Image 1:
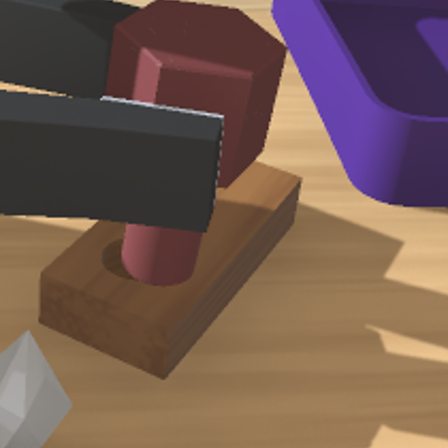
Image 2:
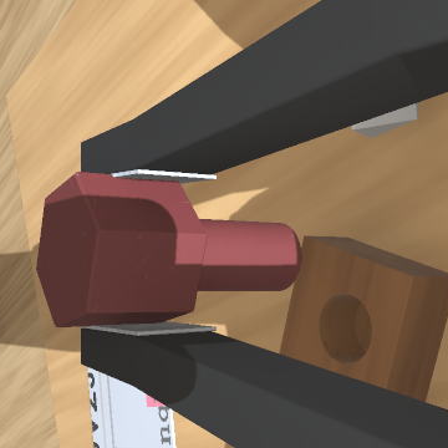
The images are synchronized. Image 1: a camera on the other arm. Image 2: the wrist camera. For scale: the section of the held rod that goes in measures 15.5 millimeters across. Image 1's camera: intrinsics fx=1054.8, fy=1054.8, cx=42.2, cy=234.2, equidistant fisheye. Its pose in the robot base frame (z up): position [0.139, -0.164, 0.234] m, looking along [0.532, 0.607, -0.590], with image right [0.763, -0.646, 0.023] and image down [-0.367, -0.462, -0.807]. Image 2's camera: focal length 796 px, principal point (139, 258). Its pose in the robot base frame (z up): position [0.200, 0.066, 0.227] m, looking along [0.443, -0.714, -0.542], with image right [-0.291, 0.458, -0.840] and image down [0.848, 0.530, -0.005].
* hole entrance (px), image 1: (135, 258)
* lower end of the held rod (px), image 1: (157, 265)
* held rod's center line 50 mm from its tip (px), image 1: (199, 53)
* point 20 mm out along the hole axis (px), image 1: (142, 185)
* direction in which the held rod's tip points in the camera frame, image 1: [-0.09, 0.78, 0.62]
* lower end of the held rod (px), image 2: (282, 257)
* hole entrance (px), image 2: (344, 328)
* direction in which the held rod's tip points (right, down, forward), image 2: [0.88, 0.02, 0.48]
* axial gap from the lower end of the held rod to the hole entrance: 12.0 mm
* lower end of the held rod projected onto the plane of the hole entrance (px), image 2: (320, 257)
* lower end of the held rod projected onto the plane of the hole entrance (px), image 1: (152, 309)

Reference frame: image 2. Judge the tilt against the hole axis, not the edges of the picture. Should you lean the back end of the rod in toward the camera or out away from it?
toward

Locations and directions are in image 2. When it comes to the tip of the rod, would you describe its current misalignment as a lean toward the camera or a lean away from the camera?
Toward

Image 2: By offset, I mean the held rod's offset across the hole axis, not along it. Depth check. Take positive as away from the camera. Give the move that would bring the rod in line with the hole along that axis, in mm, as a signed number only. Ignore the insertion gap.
-6.8

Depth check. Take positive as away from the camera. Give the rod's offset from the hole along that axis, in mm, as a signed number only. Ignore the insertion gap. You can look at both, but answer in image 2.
+6.8

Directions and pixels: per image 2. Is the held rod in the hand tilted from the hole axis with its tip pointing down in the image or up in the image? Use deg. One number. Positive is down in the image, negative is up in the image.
1.1

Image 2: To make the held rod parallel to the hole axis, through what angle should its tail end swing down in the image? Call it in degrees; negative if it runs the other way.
1.1

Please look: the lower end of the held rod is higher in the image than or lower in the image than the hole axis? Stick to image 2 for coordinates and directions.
higher

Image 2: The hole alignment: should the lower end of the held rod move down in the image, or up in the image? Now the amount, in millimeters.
down, 16.7 mm
